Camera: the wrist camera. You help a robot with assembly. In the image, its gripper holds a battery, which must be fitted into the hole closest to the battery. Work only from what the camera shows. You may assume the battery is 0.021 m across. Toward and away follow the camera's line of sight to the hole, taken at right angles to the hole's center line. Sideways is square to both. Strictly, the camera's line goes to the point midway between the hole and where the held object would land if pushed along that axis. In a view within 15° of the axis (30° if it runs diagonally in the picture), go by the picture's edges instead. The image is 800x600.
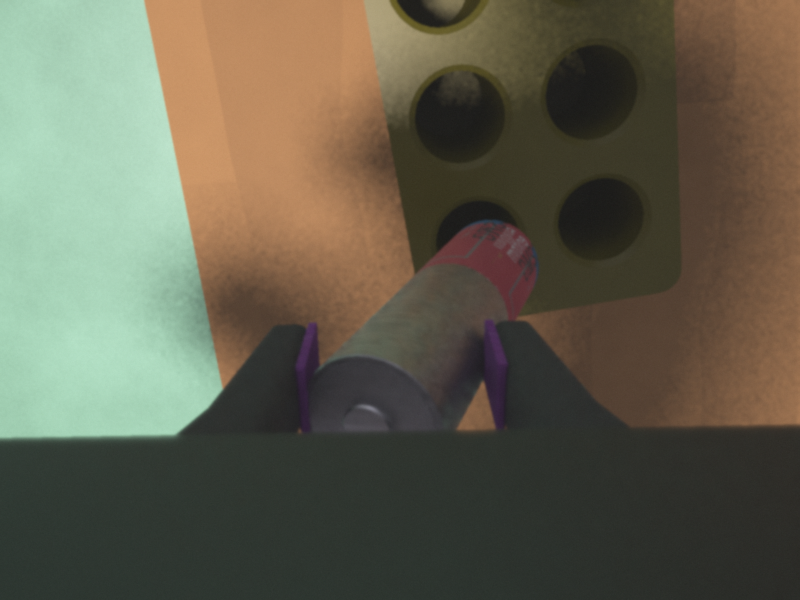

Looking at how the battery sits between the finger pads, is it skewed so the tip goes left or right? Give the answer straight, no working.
right
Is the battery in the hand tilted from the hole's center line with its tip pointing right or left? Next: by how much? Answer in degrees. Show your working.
Tip at [492, 264]
50 mm back along its center line: [419, 360]
If it were straight, that would be at [535, 368]
The difference has a component of 105.4 px left
At about 6.26 px/mm, that's 105.4 / 6.26 = 16.8 mm
Its back end leans asin(16.8 / 50) = 20° that way, so its tip points right
Final answer: 20 deg right
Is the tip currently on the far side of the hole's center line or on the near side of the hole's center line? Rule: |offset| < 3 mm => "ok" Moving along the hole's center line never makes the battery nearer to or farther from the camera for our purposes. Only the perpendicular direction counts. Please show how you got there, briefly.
Tip at [492, 264], hole at [478, 243]
Gap along the axis ≈ 20.3 mm
Pushed straight in, it lands at [481, 238]
Its miss has a component of 3.7 px to the near side
Scale that way ≈ 3.71 px/mm
Offset = 3.7 / 3.71 = 1.0 mm
Final answer: ok
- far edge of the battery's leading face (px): [506, 306]
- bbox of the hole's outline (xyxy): [436, 202, 521, 283]
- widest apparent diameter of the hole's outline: 86 px
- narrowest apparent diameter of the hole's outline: 80 px
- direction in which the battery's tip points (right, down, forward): [0.36, -0.35, 0.87]
